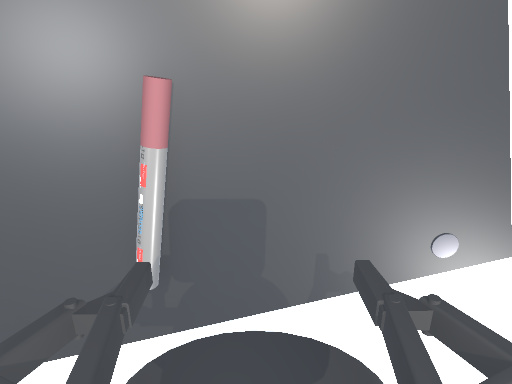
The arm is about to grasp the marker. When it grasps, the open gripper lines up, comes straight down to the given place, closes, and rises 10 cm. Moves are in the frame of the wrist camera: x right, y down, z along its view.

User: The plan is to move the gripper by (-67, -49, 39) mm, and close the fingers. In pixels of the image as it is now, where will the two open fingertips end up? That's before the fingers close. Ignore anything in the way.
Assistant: (58, 172) and (219, 171)

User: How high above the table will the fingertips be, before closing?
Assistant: 24 mm

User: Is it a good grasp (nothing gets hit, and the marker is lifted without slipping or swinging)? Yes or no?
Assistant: No
